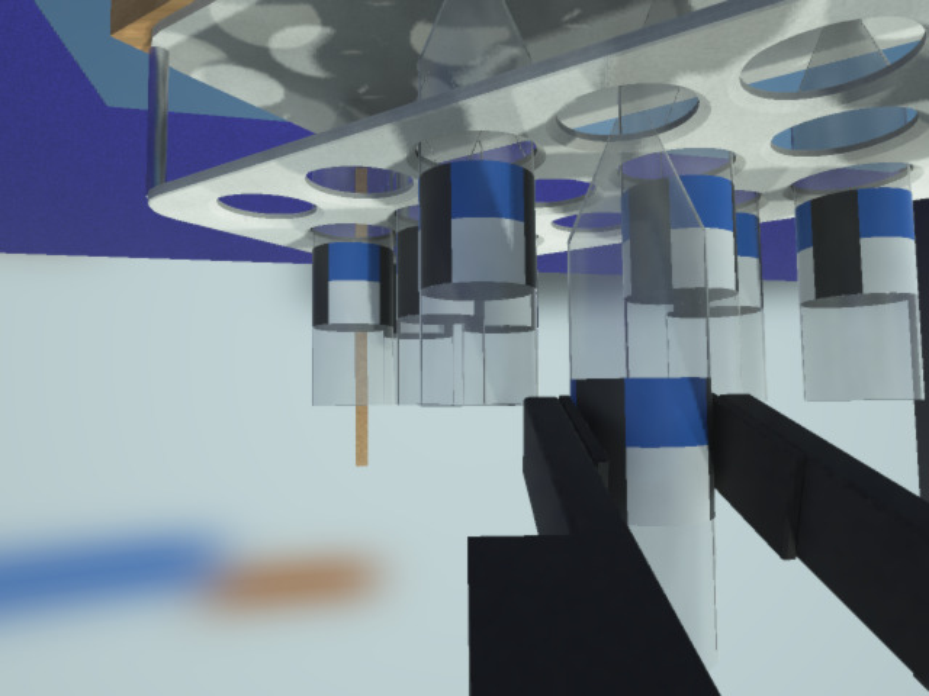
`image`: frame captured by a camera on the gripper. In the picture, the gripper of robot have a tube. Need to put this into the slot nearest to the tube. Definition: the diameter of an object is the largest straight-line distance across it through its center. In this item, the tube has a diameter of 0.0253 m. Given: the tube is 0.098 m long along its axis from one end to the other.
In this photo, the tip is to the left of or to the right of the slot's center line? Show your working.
Tip at (632, 120), slot at (626, 121)
Gap along the axis ≈ 0.2 mm
Pushed straight in, it lands at (632, 119)
Its miss has a component of 6.2 px to the right
Scale that way ≈ 5.45 px/mm
Offset = 6.2 / 5.45 = 1.1 mm
Answer: Right
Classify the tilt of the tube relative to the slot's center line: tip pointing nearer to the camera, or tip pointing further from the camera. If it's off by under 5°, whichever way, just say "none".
none
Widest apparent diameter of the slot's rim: 144 px
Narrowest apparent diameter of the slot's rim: 57 px
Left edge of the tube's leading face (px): (615, 122)
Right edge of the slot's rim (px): (699, 113)
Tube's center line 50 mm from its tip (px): (638, 384)
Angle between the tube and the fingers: 75°
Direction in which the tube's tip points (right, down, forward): [-0.01, -1.00, 0.05]
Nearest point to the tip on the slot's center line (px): (626, 123)
